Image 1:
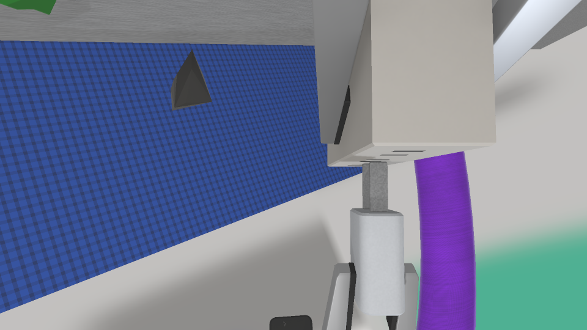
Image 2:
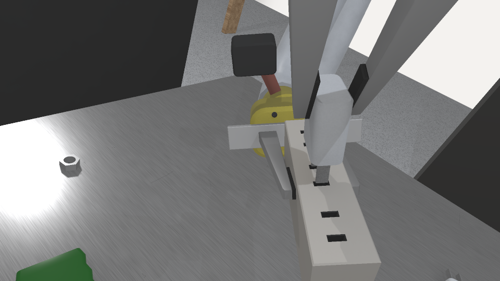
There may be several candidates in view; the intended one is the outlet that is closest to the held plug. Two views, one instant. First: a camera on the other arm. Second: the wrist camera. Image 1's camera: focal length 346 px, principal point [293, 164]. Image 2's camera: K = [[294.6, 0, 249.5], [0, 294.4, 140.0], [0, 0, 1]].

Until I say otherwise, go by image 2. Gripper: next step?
It's lined up and straight, so guide it straight in.

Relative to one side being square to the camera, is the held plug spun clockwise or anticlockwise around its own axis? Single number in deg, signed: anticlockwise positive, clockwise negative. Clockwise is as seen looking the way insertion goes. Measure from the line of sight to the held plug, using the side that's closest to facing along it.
16
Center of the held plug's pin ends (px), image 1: [374, 162]
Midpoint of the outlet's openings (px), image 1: [374, 160]
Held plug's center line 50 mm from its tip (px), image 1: [375, 296]
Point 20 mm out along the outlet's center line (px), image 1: [374, 213]
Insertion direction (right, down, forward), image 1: [0.00, -1.00, 0.05]
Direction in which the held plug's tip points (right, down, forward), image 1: [0.00, -1.00, 0.05]
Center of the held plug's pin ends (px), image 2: [319, 173]
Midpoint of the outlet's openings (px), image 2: [318, 174]
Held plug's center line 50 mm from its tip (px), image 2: [328, 92]
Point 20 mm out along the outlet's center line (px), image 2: [322, 146]
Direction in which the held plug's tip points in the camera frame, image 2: [0.06, 0.78, 0.63]
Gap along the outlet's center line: 0.8 mm
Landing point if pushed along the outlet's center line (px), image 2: [318, 174]
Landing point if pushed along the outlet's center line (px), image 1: [374, 160]
